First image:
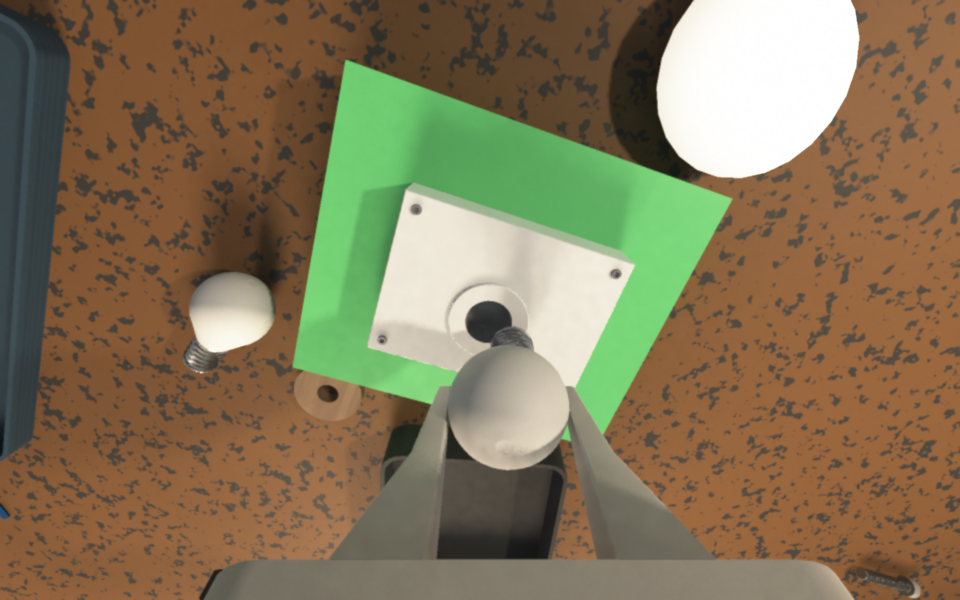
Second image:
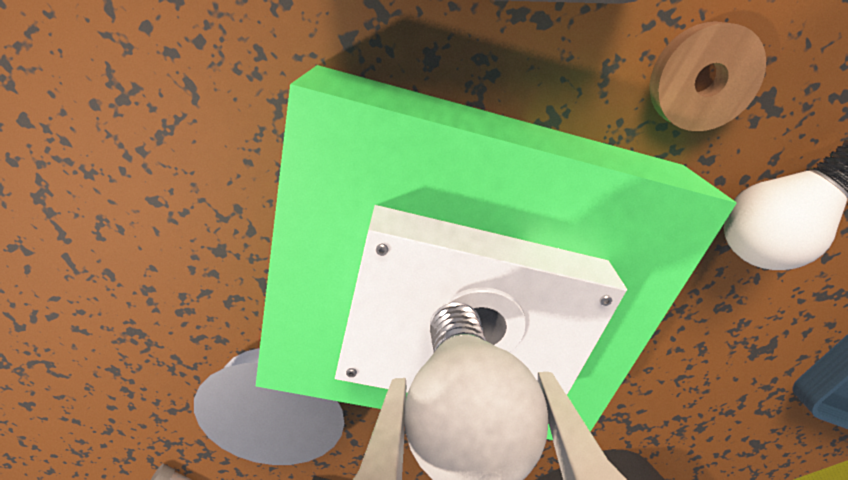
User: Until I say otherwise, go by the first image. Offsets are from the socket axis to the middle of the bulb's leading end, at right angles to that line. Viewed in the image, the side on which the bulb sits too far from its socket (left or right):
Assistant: Right
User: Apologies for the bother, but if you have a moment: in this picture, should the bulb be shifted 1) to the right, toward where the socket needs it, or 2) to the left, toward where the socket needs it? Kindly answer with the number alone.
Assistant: 2
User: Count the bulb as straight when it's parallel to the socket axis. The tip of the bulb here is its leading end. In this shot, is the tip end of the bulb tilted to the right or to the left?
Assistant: It's tilted to the right.
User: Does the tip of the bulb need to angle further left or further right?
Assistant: Further left
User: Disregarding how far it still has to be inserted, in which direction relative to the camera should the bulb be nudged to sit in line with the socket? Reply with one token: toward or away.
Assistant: toward
